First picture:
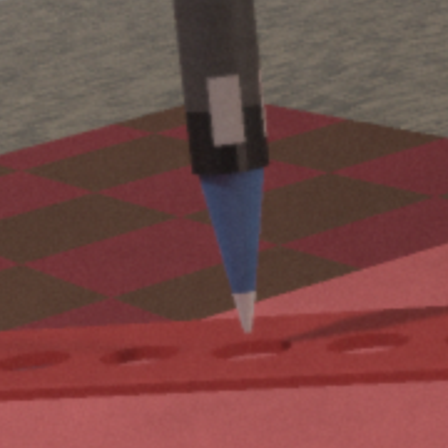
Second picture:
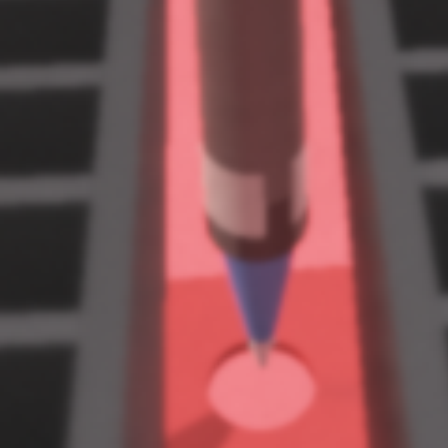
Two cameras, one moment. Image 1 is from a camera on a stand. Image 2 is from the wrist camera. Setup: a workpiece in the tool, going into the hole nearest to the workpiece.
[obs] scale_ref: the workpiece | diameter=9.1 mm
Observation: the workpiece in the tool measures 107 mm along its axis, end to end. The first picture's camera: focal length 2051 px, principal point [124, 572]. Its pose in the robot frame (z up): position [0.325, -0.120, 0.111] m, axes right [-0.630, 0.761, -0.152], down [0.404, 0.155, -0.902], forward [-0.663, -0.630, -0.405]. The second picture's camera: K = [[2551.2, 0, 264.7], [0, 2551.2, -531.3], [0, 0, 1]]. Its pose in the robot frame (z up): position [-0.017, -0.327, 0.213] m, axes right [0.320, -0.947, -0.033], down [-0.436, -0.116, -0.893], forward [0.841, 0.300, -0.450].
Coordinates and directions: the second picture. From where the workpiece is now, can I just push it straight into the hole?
Yes. It's lined up and straight, so slide it straight in.
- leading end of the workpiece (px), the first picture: [247, 331]
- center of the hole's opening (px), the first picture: [251, 349]
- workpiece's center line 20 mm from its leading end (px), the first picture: [230, 162]
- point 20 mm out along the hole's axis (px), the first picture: [233, 181]
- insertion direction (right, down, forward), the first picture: [0.12, 0.94, 0.31]
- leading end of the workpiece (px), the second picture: [262, 366]
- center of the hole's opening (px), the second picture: [261, 383]
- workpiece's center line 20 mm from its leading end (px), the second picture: [256, 215]
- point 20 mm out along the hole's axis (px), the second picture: [255, 234]
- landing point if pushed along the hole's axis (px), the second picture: [263, 381]
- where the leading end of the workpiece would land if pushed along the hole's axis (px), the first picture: [249, 349]
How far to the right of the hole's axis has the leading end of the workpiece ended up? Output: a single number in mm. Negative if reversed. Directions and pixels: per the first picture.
-0.2
